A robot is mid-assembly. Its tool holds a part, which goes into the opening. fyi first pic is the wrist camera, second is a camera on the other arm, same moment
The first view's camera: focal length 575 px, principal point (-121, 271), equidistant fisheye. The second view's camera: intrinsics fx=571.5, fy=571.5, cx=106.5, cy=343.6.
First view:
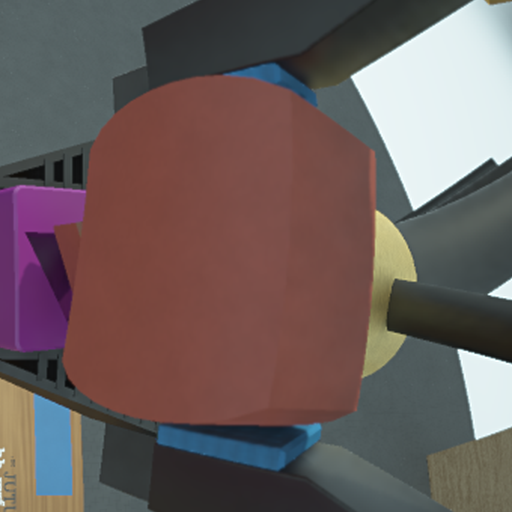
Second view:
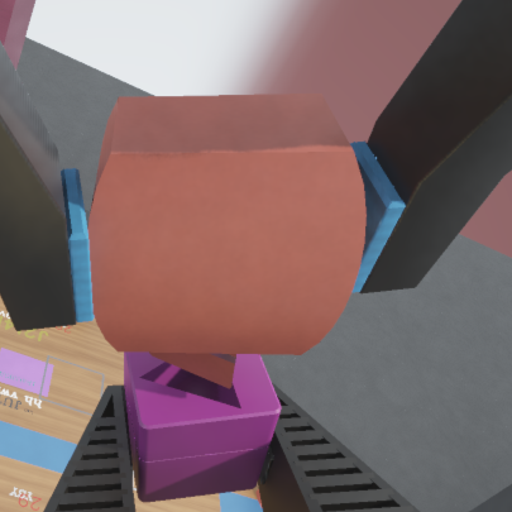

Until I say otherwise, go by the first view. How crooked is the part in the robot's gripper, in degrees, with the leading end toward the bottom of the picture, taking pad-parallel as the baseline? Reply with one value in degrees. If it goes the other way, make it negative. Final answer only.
0
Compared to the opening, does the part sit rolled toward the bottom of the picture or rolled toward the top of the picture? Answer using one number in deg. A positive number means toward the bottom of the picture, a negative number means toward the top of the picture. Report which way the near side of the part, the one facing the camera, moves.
-11
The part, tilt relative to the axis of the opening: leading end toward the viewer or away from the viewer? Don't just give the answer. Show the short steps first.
Leading end at (89, 266)
30 mm back along its center line: (271, 263)
If it were straight, that would be at (282, 262)
The difference has a component of 11.0 px toward the viewer
At about 4.96 px/mm, that's 11.0 / 4.96 = 2.2 mm
Its tail end leans asin(2.2 / 30) = 4° that way, so its leading end points away from the viewer
Answer: away
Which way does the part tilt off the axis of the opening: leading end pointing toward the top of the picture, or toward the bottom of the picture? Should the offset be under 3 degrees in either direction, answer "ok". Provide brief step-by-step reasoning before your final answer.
Leading end at (89, 266)
30 mm back along its center line: (271, 263)
If it were straight, that would be at (282, 262)
The difference has a component of 0.6 px toward the bottom of the picture
At about 10.62 px/mm, that's 0.6 / 10.62 = 0.1 mm
Its tail end leans asin(0.1 / 30) = 0° that way
Answer: ok
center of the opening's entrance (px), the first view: (74, 268)
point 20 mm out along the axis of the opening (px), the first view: (182, 266)
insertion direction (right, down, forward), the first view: [-0.34, 0.01, 0.94]
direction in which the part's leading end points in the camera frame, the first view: [-0.27, 0.00, 0.96]
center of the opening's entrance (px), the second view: (198, 371)
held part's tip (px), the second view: (200, 356)
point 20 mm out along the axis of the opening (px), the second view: (210, 277)
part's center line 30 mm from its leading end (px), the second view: (217, 182)
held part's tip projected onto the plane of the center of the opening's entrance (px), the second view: (199, 370)
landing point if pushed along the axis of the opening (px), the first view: (73, 267)
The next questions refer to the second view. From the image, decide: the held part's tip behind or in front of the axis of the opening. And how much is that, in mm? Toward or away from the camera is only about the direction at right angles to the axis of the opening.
behind, 0.1 mm
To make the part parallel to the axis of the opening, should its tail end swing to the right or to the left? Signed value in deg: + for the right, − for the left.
1
